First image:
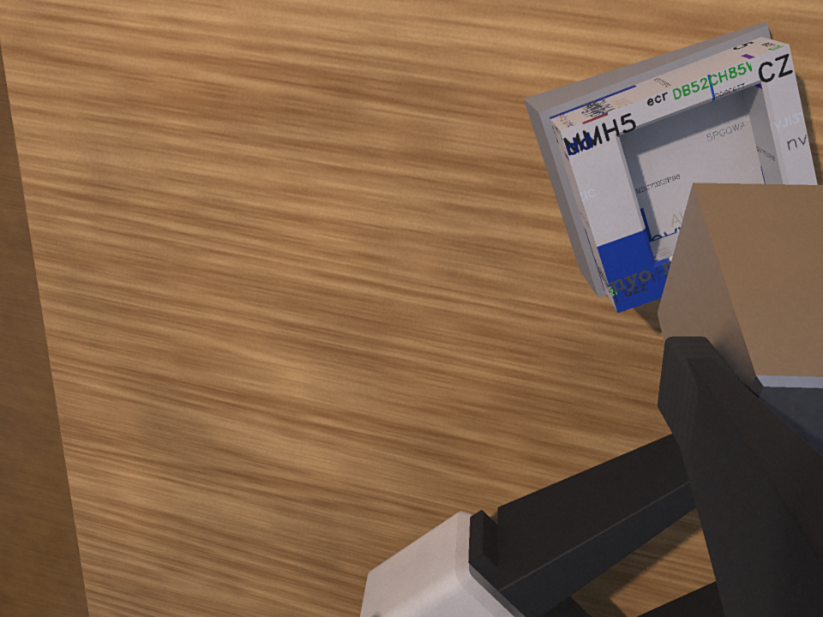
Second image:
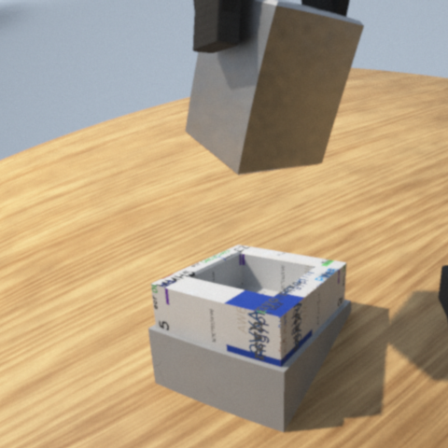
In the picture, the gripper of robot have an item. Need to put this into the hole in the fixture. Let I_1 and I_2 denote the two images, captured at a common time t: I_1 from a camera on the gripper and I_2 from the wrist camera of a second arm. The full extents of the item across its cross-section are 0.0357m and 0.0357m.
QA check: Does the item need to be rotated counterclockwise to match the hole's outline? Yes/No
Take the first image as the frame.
Yes

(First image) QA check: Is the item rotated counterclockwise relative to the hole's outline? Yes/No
No

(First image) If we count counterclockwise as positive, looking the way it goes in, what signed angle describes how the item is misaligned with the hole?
-21.0°

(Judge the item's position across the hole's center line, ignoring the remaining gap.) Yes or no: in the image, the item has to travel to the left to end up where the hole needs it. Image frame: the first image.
No

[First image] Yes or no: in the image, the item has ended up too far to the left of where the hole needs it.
Yes

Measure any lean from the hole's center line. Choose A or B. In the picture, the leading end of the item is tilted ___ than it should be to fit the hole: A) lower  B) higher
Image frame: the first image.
B

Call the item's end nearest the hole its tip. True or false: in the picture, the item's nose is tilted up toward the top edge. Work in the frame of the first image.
True

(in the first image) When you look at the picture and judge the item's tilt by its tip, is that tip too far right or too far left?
The tip is too far right.

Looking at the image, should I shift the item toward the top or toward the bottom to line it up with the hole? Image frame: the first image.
Shift it toward the top of the image.
